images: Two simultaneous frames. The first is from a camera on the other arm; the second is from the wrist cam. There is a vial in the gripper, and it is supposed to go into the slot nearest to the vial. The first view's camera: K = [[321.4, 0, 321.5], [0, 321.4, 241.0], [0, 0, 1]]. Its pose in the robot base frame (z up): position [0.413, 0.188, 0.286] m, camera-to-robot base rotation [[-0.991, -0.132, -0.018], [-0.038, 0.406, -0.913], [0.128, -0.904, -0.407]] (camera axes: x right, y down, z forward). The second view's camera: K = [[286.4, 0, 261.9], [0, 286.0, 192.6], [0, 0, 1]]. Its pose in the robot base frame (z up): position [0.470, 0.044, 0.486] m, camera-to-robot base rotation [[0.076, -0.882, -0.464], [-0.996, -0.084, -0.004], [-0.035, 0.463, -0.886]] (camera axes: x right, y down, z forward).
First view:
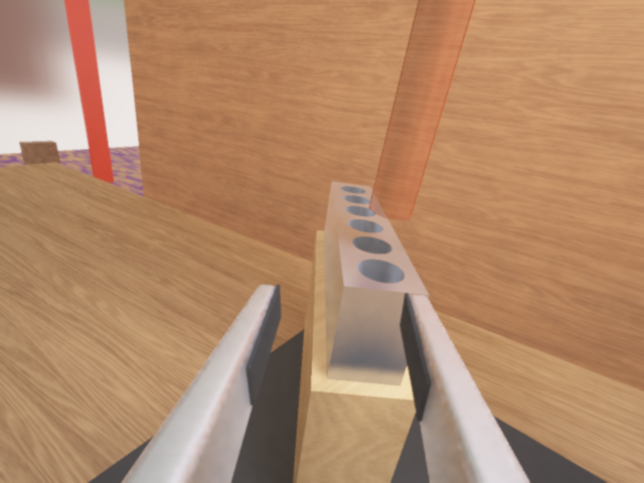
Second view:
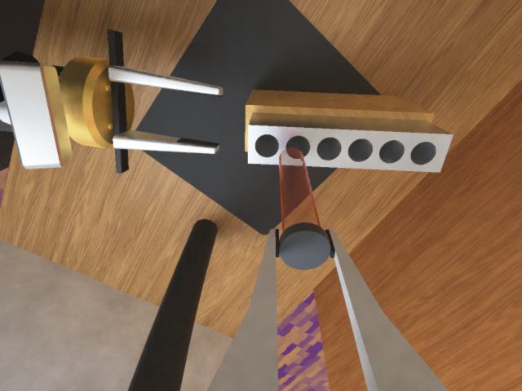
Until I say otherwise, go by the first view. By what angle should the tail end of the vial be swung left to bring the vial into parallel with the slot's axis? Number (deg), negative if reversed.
2

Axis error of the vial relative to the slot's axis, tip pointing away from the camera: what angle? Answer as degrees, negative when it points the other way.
-1

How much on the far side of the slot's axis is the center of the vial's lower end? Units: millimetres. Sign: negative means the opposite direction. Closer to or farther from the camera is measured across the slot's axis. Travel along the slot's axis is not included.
-7

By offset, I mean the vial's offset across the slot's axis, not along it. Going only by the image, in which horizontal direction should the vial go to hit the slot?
Leftward

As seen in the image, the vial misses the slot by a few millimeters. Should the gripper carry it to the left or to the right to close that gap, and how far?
To the left, 6 mm
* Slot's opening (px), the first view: (372, 244)
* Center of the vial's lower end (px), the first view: (389, 213)
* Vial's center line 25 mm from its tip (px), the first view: (401, 167)
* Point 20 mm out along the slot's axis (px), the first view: (378, 213)
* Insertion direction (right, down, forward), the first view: [-0.13, 0.90, 0.41]
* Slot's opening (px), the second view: (297, 147)
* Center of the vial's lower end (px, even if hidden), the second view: (291, 159)
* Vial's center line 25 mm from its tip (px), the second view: (292, 170)
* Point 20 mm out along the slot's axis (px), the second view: (299, 154)
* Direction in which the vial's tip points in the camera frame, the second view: [0.03, -0.50, 0.87]
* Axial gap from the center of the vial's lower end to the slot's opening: 23 mm
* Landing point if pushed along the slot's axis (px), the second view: (289, 150)
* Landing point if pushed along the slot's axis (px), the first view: (380, 251)
